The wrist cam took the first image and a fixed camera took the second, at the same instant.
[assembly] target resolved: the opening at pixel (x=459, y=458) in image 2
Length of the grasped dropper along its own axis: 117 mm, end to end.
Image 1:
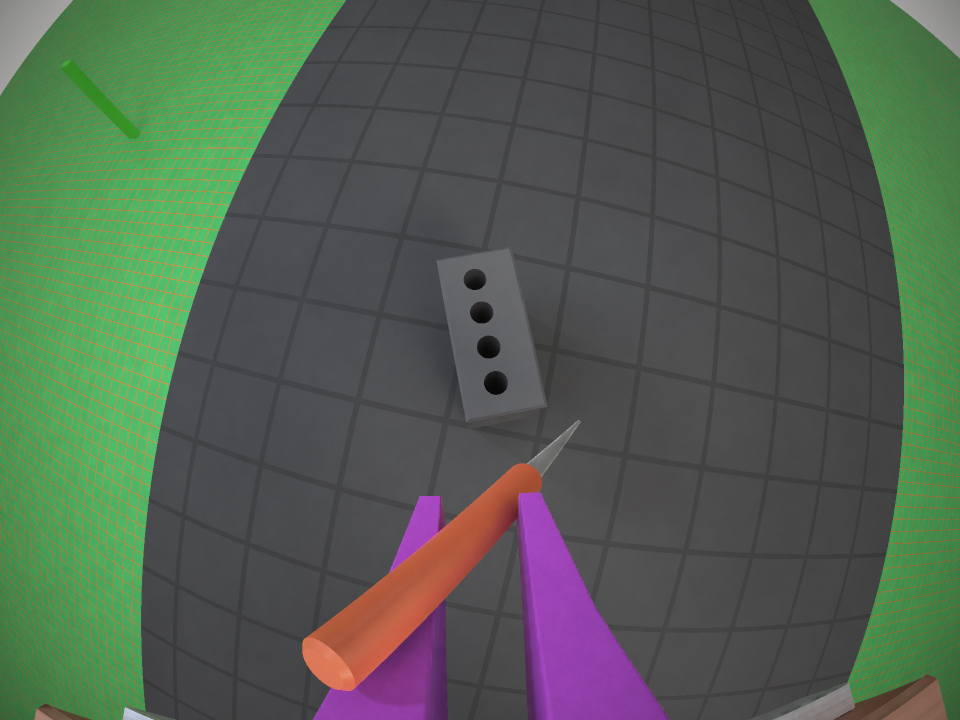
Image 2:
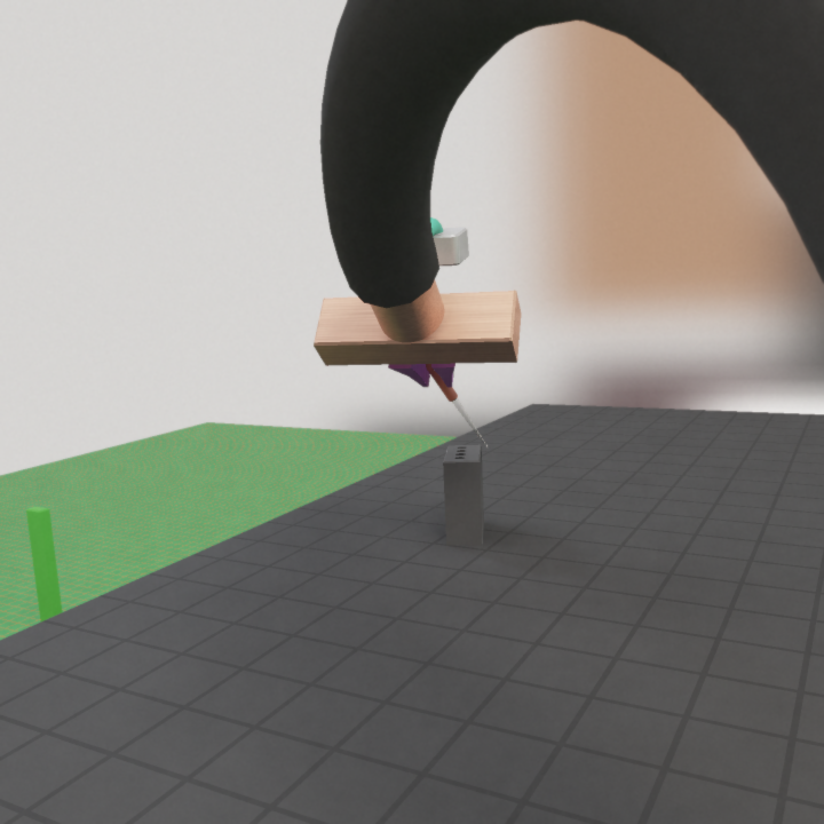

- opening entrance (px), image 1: x=496, y=382
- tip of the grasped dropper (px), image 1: x=578, y=421
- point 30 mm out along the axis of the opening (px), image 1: x=500, y=369
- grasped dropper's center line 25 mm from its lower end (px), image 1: x=557, y=445
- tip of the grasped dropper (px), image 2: x=488, y=448
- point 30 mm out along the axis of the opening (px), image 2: x=458, y=422
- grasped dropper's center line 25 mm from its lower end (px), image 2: x=471, y=424
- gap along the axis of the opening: 12 mm
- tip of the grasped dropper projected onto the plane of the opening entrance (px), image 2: x=488, y=462
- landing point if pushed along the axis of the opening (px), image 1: x=571, y=423
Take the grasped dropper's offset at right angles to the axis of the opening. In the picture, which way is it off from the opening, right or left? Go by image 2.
right
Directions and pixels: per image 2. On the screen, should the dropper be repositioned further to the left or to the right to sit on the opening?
It should be repositioned further to the left.
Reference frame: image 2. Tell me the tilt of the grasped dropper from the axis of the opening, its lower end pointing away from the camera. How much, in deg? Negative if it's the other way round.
13
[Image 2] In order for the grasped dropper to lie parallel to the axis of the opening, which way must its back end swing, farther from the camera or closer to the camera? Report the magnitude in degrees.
13° farther
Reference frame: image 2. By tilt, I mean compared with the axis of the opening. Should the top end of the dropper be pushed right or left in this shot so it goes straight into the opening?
Right.
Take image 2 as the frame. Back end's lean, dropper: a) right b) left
b
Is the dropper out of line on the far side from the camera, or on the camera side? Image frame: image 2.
On the camera side, 21 mm.
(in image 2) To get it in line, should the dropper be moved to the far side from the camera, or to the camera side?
To the far side from the camera, 21 mm.
